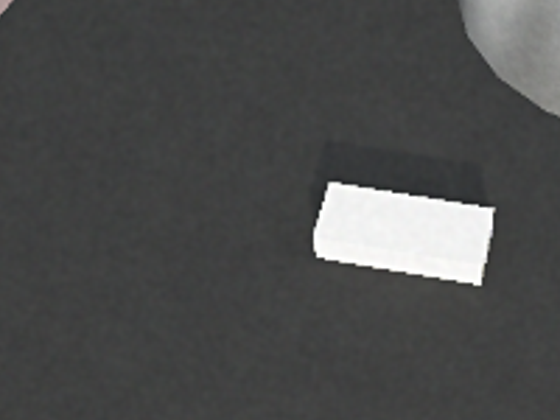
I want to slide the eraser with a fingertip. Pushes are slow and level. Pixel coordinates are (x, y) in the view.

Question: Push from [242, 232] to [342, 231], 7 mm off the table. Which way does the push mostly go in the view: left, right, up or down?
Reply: right

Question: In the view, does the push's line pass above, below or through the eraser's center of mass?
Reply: Through it

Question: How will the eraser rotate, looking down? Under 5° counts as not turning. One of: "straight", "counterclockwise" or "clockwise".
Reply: straight
